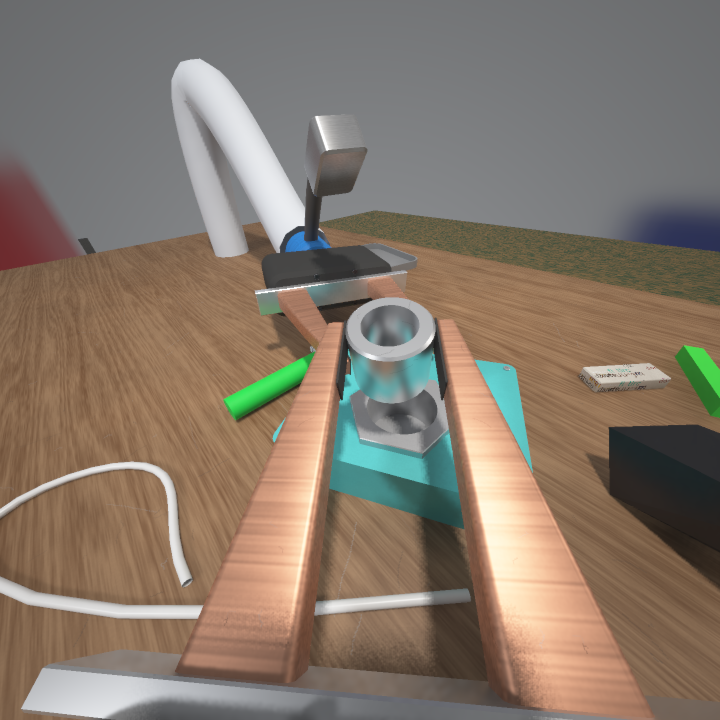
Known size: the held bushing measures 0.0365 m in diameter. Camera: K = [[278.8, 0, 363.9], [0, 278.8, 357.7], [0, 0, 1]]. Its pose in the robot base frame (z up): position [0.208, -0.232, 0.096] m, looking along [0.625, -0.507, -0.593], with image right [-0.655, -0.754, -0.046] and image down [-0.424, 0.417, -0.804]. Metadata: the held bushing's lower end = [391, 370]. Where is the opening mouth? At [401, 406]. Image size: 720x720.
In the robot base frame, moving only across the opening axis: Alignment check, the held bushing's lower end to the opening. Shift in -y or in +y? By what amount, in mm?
-y, 4 mm
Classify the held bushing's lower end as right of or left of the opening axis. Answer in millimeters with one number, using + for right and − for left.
-6
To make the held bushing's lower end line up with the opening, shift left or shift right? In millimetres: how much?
right, 6 mm
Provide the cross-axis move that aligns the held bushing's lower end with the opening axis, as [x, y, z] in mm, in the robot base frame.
[-4.3, -3.9, 0.0]
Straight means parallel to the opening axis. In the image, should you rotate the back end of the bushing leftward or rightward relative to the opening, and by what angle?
Rightward, 2°
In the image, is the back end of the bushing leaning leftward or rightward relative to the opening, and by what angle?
Leftward, 2°
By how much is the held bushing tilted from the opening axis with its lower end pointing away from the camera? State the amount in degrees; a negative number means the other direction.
15
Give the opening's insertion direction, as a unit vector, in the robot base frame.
[0.00, 0.00, -1.00]
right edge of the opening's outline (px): [437, 407]
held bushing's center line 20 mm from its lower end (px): [390, 343]
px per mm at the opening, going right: 1.9
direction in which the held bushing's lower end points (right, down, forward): [0.10, 0.63, 0.77]
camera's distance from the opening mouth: 15.4 cm
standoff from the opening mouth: 24 mm
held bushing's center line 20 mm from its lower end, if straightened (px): [392, 336]
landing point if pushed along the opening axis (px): [390, 405]
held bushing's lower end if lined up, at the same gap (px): [403, 371]
